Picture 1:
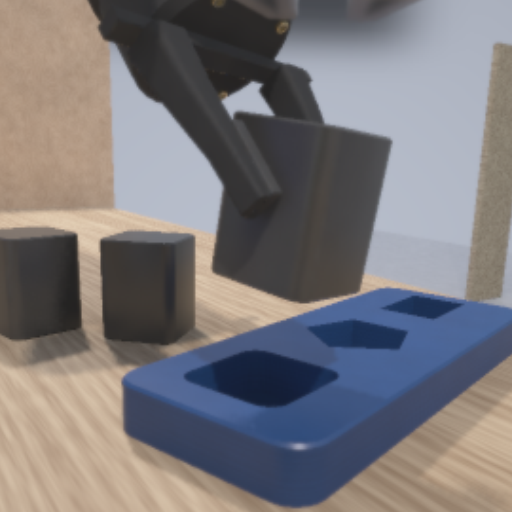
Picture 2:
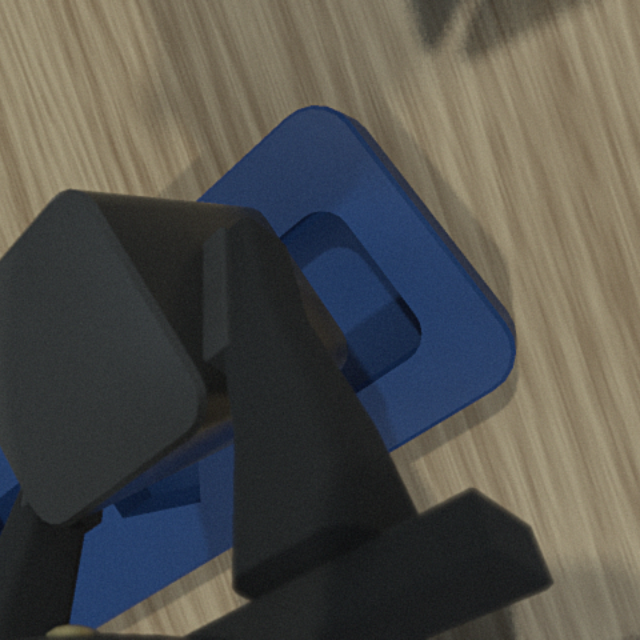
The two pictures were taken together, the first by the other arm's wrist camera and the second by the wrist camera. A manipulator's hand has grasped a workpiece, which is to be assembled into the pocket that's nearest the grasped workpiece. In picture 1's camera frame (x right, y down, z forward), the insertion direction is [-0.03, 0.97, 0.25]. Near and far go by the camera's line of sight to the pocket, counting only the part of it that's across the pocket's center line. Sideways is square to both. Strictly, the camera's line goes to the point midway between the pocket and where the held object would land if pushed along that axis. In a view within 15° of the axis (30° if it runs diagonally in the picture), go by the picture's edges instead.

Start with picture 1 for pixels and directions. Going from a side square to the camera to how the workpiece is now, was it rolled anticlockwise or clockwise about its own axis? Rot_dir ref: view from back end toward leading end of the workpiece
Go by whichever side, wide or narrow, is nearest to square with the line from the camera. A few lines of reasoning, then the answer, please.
Across its leading end, its midline runs from [243, 267] to [333, 298]
Square to the camera, that would run from [230, 271] to [342, 292]
So it's rolled about 34° clockwise
=> clockwise
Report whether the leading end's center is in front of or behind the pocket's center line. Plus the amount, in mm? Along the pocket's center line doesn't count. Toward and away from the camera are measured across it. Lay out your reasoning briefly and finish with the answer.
Picture 1: leading end at [286, 281], pocket at [262, 375]
Picture 2: leading end at [235, 328], pocket at [311, 319]
Let g be the gap along the axis, d the offset away from picture 1's camera, and s the offset to the right in picture 1
s ≈ 7.4 mm
In picture 1 it looks 32.4 mm out along the axis: 0.93 g + 0.36 d - 0.01 s = 32.4
In picture 2 it looks -6.3 mm across the axis (down is positive): 0.7 d - 0.71 s = -6.3
Solving: g = 35.5 mm, d = -1.5 mm
=> 1.5 mm in front
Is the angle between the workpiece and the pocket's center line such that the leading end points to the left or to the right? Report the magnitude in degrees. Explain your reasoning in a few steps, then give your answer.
Leading end at [286, 281]
50 mm back along its center line: [313, 134]
If it were straight, that would be at [291, 132]
The difference has a component of 21.2 px to the right
At about 3.07 px/mm, that's 21.2 / 3.07 = 6.9 mm
Its back end leans asin(6.9 / 50) = 8° that way, so its leading end points to the left
=> 8° left
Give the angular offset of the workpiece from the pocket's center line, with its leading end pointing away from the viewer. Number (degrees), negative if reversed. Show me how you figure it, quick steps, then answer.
If it were straight, the workpiece would be seen about 78° from end-on
It's seen about 77° from end-on
Its back end leans 78 - 77 = 1° toward the viewer, so its leading end points away from the viewer
=> +1
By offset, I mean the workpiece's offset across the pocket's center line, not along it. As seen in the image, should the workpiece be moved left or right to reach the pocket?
Left
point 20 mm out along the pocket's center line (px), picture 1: [263, 322]
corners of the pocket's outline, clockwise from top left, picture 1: [174, 376], [253, 347], [347, 374], [273, 412]
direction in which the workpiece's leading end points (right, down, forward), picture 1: [-0.17, 0.95, 0.27]
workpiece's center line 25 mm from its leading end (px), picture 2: [168, 342]
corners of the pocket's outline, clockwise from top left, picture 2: [203, 300], [327, 197], [435, 341], [298, 432]
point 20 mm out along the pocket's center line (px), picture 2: [287, 333]
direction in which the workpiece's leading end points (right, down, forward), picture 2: [0.51, -0.10, 0.85]
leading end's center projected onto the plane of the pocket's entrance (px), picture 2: [287, 305]
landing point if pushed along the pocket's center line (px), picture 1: [282, 377]
